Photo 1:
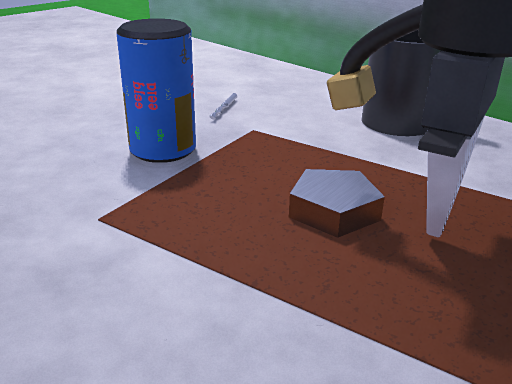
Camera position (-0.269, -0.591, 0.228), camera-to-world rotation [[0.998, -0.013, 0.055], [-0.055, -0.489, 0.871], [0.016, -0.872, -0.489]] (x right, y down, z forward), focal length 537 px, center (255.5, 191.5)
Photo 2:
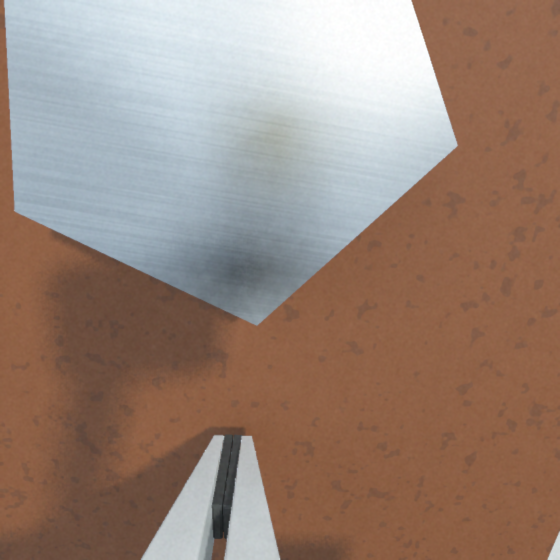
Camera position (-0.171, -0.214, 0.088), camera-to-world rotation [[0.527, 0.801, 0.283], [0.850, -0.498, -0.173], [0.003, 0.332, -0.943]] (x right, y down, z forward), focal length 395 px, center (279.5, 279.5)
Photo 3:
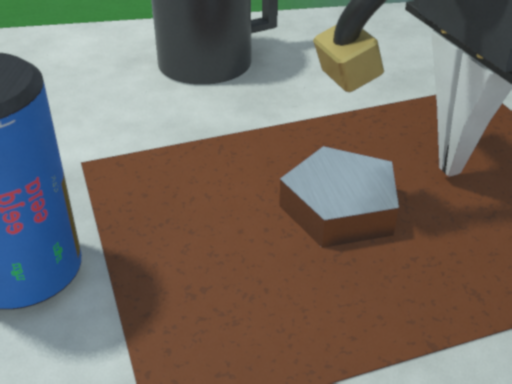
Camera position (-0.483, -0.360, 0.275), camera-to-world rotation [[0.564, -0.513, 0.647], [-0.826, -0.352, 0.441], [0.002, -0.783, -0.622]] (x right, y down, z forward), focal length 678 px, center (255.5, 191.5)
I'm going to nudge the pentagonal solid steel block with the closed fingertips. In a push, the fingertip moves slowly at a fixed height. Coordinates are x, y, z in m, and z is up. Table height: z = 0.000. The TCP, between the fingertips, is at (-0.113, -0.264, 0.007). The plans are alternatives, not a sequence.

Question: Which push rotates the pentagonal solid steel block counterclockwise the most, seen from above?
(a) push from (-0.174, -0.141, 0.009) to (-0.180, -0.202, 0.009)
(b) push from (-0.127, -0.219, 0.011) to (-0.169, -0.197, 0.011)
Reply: (b)

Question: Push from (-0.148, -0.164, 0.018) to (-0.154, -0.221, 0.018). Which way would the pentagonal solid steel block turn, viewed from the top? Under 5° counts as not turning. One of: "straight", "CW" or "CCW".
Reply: CW

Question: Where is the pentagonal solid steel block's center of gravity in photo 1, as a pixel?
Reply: (334, 199)

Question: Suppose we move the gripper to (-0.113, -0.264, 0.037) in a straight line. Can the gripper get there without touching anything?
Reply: Yes.

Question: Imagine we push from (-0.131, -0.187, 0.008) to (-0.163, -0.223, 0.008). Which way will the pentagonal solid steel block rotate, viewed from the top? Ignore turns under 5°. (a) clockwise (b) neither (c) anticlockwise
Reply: a

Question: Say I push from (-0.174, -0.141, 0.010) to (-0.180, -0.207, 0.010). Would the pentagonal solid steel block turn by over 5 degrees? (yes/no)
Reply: no

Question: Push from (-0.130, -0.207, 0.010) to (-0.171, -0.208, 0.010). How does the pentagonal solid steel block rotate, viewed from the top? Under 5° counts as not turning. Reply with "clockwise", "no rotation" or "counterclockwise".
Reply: counterclockwise

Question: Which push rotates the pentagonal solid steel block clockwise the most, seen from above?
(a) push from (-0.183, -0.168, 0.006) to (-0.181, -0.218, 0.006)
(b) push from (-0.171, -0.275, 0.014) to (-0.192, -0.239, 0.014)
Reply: (b)

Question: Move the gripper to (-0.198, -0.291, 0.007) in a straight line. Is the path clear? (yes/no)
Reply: yes
